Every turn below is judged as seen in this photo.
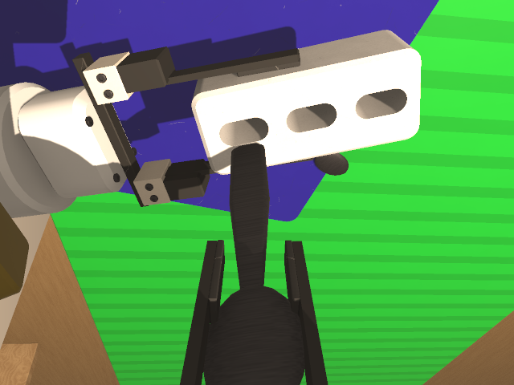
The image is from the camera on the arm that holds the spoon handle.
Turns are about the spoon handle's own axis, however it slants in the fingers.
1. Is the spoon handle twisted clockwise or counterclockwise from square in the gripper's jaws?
counterclockwise

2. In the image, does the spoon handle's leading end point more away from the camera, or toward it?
away
